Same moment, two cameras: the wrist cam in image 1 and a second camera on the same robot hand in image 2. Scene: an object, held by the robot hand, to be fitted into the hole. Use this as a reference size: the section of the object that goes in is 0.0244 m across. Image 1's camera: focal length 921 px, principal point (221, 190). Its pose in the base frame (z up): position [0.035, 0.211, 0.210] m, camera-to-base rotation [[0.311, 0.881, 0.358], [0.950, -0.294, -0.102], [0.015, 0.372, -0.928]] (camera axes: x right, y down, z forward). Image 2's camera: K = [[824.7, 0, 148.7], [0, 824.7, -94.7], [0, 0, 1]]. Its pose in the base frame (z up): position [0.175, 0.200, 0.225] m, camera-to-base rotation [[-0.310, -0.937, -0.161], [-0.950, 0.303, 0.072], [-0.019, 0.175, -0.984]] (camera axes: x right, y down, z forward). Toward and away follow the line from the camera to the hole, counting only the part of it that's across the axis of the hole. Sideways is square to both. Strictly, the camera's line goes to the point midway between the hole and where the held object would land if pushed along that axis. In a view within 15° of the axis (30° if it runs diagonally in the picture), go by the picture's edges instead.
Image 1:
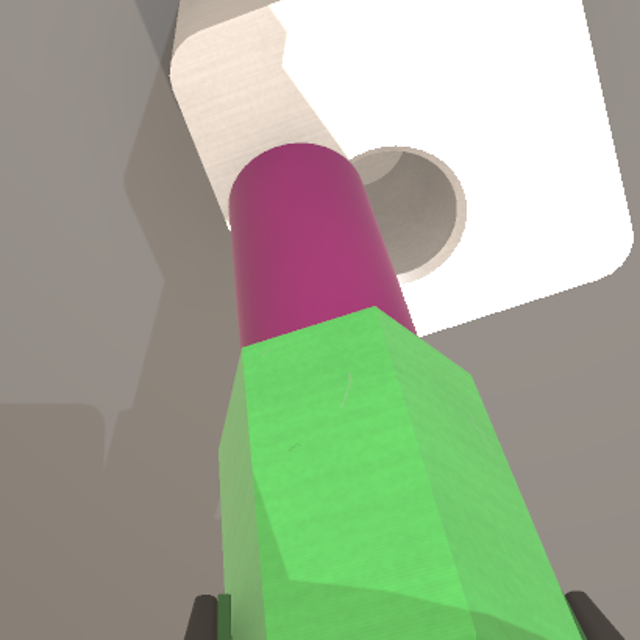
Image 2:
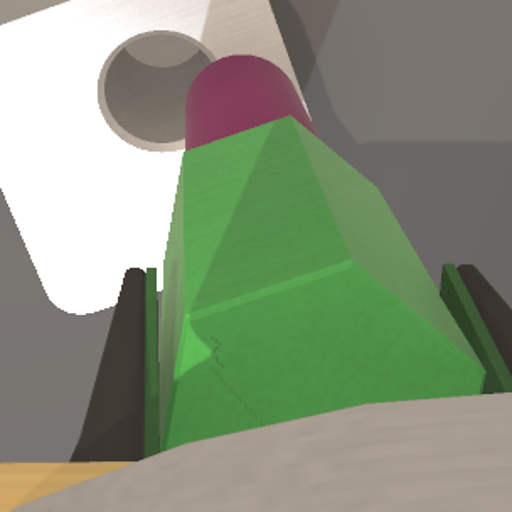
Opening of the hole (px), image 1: (390, 218)
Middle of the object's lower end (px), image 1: (296, 204)
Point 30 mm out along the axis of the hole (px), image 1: (427, 298)
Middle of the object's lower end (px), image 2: (242, 110)
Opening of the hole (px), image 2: (161, 92)
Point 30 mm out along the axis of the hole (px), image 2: (160, 159)
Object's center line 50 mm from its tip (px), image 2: (267, 212)
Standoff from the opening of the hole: 2 mm
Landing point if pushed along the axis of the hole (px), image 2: (241, 107)
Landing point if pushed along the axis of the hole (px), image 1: (296, 201)

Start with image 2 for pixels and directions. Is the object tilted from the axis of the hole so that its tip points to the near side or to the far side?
Far side

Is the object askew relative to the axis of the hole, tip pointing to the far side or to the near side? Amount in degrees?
Far side, 7°

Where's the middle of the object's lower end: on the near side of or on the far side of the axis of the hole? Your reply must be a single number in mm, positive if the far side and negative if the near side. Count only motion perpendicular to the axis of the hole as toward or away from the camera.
5

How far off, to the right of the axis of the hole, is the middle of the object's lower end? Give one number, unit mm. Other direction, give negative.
17

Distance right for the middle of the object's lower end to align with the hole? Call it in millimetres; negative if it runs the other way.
-17

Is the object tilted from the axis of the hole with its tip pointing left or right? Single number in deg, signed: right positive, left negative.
0

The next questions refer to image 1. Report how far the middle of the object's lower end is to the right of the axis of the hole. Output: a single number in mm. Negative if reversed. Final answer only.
-15

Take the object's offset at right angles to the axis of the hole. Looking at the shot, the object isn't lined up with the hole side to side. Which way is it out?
Left

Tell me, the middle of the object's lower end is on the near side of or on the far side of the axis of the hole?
Near side
